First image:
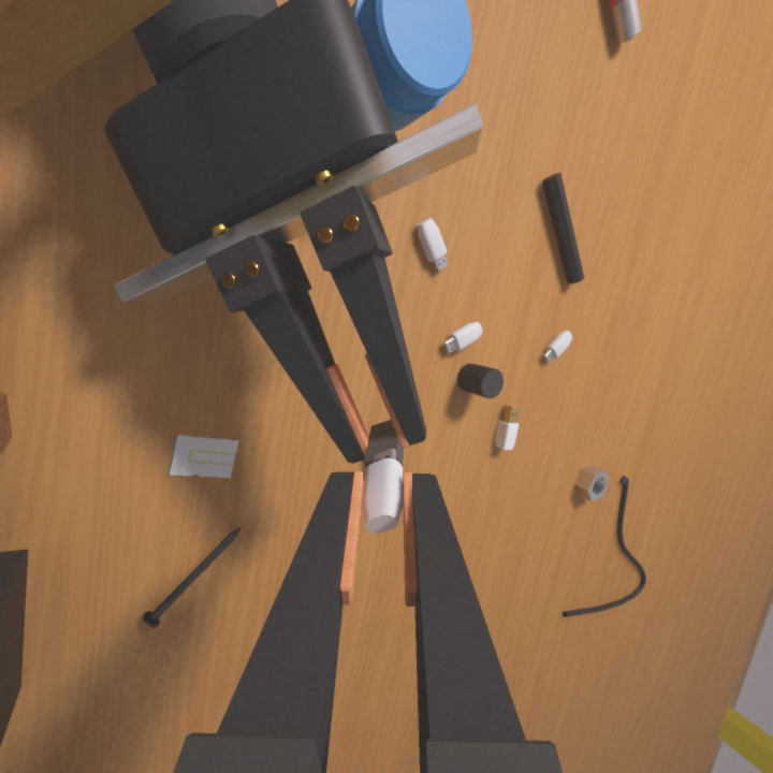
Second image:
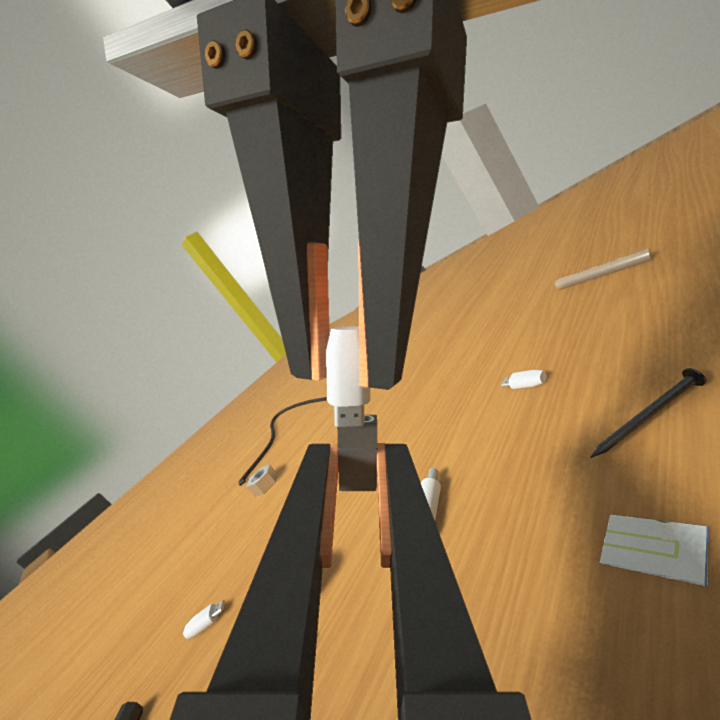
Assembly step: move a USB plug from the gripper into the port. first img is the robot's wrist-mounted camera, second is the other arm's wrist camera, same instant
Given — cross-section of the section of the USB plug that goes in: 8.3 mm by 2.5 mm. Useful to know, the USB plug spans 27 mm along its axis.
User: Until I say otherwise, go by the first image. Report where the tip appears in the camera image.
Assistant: [384, 454]
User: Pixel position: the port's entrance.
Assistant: [383, 465]
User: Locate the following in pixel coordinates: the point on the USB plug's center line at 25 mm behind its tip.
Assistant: [381, 517]
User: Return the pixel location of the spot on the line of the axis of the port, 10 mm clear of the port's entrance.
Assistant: [380, 486]
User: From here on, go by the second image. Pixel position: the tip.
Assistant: [349, 425]
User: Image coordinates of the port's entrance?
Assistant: [357, 418]
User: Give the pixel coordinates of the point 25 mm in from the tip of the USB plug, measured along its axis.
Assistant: [348, 336]
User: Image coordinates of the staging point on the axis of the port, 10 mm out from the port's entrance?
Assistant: [357, 386]
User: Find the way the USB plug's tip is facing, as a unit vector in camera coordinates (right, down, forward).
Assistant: [0.00, 0.97, 0.24]
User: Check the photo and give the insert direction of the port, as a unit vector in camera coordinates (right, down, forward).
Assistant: [0.00, 0.94, 0.34]
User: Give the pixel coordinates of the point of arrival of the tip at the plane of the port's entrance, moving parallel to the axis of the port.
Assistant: [349, 425]
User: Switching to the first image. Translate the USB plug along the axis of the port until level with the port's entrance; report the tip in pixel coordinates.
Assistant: [384, 453]
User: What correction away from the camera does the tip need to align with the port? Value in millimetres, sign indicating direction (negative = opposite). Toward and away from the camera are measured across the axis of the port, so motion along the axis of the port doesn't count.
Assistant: +4.8
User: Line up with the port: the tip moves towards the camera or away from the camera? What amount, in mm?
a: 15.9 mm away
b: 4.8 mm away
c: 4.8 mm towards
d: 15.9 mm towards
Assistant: b
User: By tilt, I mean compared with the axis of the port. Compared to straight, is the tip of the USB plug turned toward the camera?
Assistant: Yes
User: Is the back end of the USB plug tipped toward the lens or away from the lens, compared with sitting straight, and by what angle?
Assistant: Away from the lens, 5.0°
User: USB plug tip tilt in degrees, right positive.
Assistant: -3.1
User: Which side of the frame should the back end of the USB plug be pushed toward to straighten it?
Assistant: Left
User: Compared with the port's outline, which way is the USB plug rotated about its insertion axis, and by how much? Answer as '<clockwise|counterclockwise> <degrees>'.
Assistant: counterclockwise 5.1
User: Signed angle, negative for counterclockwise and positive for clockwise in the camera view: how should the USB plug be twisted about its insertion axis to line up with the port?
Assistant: 5.1°
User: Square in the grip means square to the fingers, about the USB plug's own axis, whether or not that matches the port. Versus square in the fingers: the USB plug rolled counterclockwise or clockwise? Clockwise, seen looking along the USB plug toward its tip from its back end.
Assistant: counterclockwise
